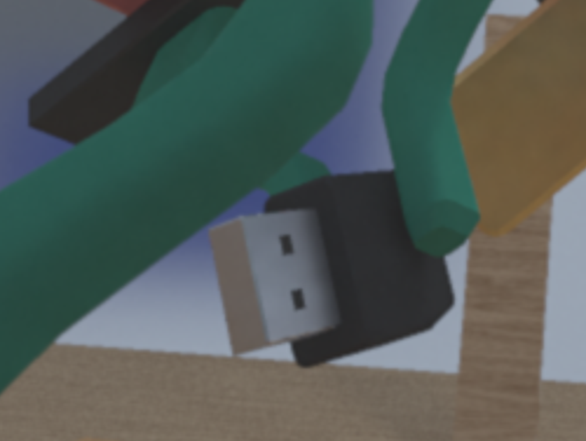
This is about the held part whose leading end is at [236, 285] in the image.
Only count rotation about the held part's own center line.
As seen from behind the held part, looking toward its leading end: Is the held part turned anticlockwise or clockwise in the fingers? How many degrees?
14 degrees anticlockwise

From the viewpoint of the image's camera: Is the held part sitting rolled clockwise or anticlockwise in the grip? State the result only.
Clockwise

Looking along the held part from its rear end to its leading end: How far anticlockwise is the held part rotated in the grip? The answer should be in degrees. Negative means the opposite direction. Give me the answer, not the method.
+14
